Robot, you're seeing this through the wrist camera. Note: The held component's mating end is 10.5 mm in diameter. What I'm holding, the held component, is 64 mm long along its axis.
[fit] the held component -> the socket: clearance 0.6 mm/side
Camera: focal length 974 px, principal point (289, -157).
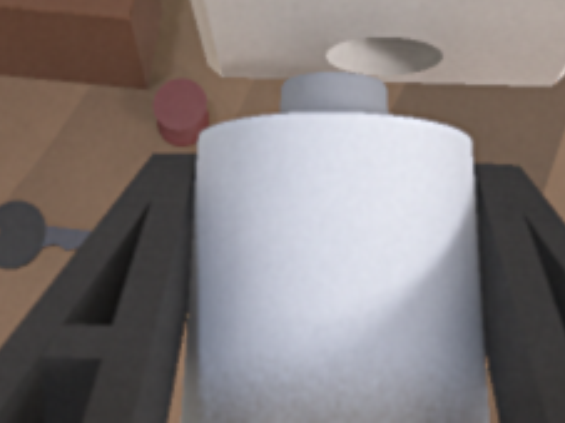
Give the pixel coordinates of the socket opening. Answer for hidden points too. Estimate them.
(384, 57)

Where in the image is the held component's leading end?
(333, 85)

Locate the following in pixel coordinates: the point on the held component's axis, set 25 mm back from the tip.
(334, 373)

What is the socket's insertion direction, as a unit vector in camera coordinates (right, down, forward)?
[0.03, -0.86, 0.52]

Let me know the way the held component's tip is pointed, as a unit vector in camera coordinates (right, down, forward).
[0.02, -0.88, 0.47]

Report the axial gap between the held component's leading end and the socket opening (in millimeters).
2.9 mm

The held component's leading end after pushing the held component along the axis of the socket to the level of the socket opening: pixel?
(334, 57)

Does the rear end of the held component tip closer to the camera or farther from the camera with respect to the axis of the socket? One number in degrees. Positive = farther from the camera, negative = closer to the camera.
3

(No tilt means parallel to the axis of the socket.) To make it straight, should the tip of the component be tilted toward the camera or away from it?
The tip should be tilted 3° away from the camera.

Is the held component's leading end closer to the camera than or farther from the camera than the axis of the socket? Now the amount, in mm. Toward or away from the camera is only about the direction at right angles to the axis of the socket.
Farther, 0.1 mm
